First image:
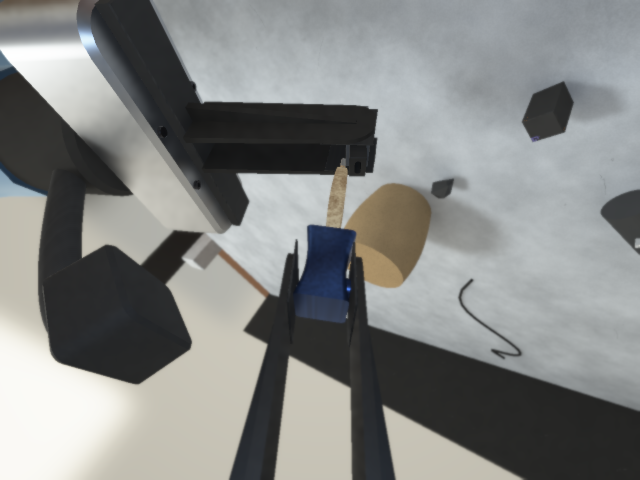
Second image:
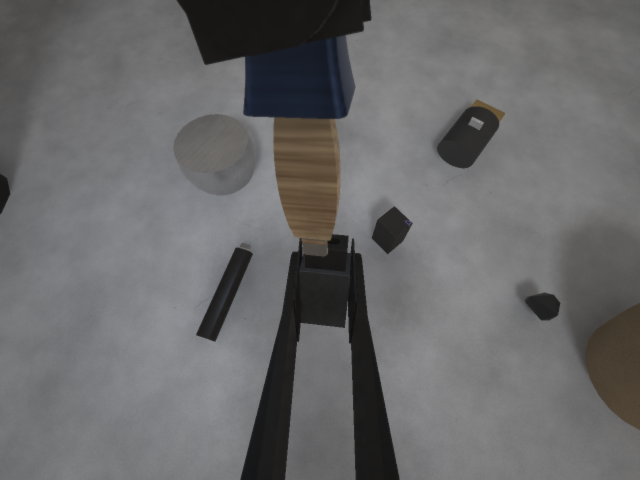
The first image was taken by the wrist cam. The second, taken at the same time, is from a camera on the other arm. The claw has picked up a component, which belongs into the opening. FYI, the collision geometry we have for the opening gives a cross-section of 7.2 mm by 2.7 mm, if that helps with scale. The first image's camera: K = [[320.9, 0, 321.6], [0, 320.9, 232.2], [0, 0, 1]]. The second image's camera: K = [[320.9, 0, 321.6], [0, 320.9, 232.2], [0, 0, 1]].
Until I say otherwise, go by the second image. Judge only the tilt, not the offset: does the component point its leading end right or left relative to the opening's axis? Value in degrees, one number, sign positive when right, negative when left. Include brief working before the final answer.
Leading end at (315, 252)
30 mm back along its center line: (306, 149)
If it were straight, that would be at (317, 143)
The difference has a component of 9.7 px left
At about 4.89 px/mm, that's 9.7 / 4.89 = 2.0 mm
Its tail end leans asin(2.0 / 30) = 4° that way, so its leading end points right
Answer: 4
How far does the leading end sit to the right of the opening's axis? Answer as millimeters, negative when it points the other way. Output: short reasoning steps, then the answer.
Leading end at (315, 252), opening at (327, 240)
Gap along the axis ≈ 0.4 mm
Pushed straight in, it lands at (315, 253)
Its miss has a component of 11.5 px left
Scale that way ≈ 3.67 px/mm
Offset = 11.5 / 3.67 = 3.1 mm
Answer: -3.1
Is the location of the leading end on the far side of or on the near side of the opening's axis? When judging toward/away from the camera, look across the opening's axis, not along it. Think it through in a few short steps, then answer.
The second image: leading end at (315, 252), opening at (327, 240)
The first image: leading end at (343, 164), opening at (357, 167)
Let g be the gap along the axis, d the offset away from the second image's camera, and s the offset to the right in the second image
s ≈ -3.1 mm
In the second image it looks -3.4 mm out along the axis: 0.78 g + 0.63 d + 0.01 s = -3.4
In the first image it looks -5.9 mm across the axis (right is positive): 1.0 d + 0.03 s = -5.9
Solving: g = 0.4 mm, d = -5.8 mm
Answer: Near side
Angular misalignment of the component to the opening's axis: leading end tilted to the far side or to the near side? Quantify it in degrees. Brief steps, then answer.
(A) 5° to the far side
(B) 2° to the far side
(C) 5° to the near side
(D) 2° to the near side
Leading end at (315, 252)
30 mm back along its center line: (306, 149)
If it were straight, that would be at (317, 143)
The difference has a component of 5.5 px to the near side
At about 1.94 px/mm, that's 5.5 / 1.94 = 2.8 mm
Its tail end leans asin(2.8 / 30) = 5° that way, so its leading end points to the far side
Answer: A
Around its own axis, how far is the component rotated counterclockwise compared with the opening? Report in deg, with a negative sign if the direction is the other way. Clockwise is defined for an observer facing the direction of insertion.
-3
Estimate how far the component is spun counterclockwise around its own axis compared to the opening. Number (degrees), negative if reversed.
-3
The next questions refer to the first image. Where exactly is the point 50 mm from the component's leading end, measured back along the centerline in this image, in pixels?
(326, 267)
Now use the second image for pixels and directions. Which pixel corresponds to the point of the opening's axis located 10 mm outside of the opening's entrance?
(328, 210)
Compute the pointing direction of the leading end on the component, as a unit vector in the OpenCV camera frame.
[0.04, 0.73, 0.68]
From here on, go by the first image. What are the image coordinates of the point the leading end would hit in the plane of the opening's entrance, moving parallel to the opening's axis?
(343, 163)
